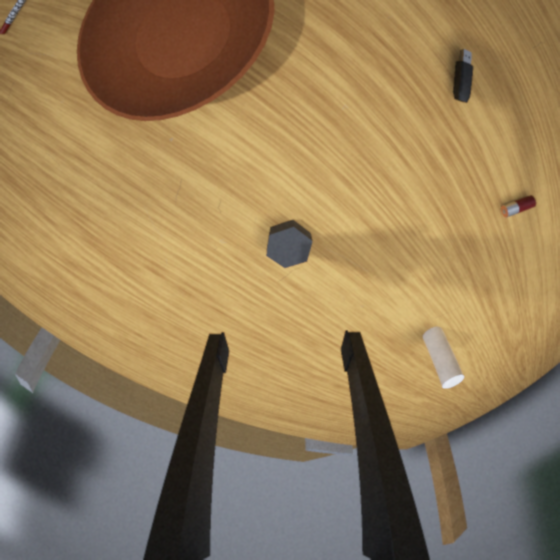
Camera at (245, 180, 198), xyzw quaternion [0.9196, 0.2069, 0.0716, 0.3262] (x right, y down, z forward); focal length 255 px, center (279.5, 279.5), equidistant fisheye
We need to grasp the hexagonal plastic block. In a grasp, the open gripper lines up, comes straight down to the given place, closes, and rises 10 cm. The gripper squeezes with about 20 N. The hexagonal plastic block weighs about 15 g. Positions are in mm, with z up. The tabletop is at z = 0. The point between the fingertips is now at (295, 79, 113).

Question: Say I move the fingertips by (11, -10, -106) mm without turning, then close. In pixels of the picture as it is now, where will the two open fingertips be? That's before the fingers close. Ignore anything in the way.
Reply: (254, 255) and (325, 254)

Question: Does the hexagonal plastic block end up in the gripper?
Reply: Yes

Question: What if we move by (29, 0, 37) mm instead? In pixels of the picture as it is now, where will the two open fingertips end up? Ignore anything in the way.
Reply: (273, 413) and (394, 404)

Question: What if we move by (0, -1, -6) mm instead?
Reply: (228, 333) and (340, 332)

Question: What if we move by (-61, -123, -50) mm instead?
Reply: (146, 347) and (203, 351)

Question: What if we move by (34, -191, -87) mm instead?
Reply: (220, 372) and (268, 373)
